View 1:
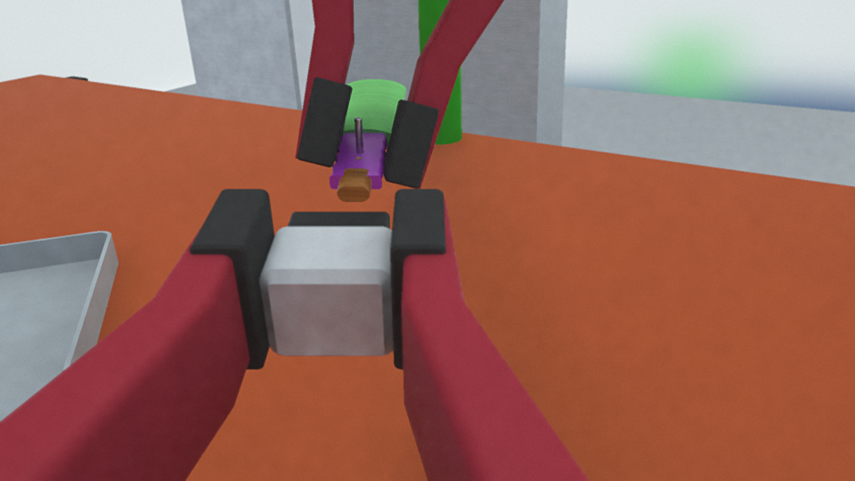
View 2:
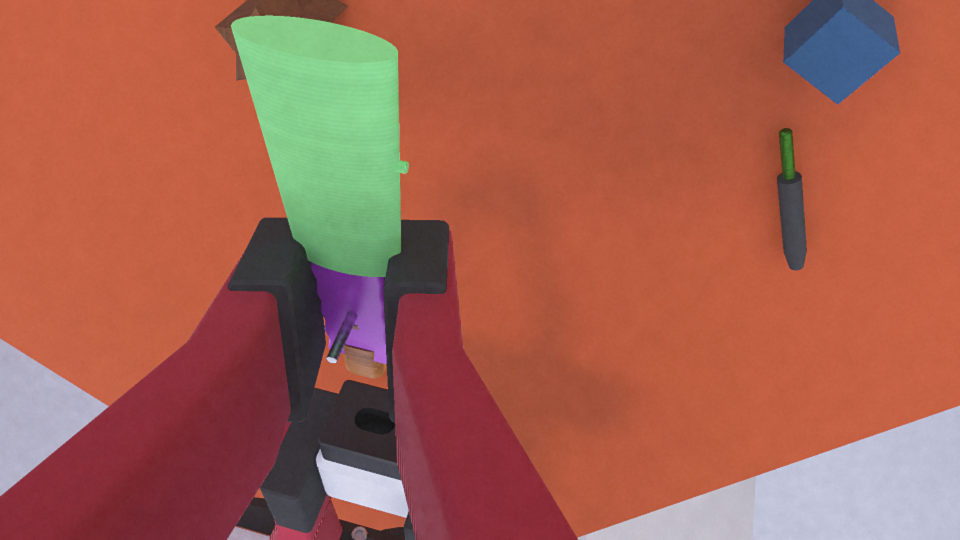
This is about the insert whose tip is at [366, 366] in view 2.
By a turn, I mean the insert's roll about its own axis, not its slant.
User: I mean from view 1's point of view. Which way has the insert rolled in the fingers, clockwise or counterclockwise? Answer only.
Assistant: counterclockwise
